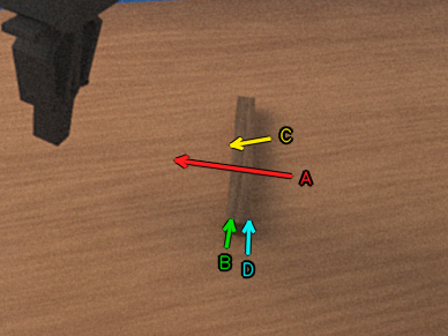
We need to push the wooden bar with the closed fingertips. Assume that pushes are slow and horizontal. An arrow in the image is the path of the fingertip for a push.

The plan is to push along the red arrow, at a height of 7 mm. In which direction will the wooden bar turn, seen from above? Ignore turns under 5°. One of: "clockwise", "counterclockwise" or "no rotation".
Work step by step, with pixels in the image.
The push goes from (290, 176) to (176, 160).
In the image, it goes mostly left.
The center of mass is at (242, 155).
The push's line passes below the center of mass.
Pushing left, below the center of mass, turns it clockwise.
Answer: clockwise
